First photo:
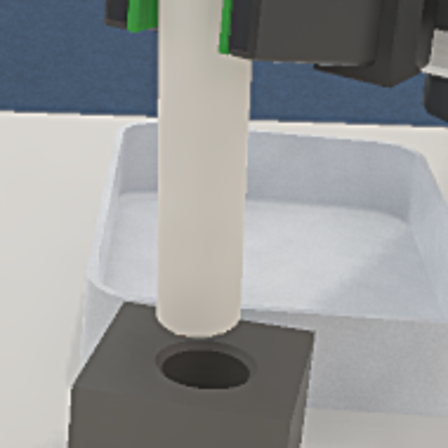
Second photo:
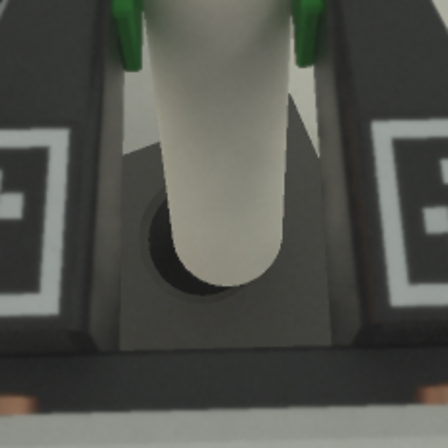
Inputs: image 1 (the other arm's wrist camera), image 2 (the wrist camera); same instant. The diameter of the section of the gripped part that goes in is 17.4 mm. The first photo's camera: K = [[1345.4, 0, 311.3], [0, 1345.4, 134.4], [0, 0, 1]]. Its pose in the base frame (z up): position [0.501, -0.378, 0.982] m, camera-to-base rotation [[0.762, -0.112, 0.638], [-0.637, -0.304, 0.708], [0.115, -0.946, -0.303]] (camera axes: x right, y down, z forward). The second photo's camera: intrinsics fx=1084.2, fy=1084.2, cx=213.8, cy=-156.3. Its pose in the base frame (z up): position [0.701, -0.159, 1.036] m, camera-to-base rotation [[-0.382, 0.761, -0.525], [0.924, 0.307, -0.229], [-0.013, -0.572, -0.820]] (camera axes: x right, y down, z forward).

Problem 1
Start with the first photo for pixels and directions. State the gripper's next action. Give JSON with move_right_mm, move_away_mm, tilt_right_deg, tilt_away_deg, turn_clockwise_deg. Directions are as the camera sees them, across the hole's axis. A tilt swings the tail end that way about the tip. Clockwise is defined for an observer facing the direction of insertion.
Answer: {"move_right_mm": 2.6, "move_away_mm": -3.8, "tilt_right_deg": 3, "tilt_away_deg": 8, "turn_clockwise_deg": 0}
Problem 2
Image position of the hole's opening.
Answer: (206, 364)
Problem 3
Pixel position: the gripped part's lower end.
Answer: (198, 316)
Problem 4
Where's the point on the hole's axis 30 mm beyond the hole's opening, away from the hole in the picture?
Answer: (220, 229)
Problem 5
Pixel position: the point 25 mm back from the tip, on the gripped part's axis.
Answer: (201, 210)
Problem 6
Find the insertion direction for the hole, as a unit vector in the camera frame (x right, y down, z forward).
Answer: [-0.12, 0.95, 0.30]
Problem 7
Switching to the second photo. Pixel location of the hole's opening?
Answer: (202, 235)
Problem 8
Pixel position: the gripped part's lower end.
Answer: (227, 233)
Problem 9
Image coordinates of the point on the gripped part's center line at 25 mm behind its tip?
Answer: (224, 158)
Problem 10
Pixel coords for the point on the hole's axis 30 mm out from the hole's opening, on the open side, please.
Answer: (198, 178)
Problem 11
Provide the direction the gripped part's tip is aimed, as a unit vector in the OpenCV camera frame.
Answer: [0.03, 0.69, 0.73]
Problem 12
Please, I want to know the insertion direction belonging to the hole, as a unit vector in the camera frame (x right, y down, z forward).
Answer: [0.01, 0.57, 0.82]
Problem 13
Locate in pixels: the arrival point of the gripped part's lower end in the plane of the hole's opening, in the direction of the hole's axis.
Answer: (227, 248)
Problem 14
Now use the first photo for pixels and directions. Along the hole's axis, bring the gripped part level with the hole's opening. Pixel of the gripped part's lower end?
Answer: (194, 354)
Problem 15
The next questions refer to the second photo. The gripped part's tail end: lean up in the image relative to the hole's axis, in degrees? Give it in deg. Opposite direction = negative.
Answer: +8.5
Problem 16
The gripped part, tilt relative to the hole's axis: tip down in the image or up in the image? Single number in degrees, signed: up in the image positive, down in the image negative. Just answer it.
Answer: -8.5
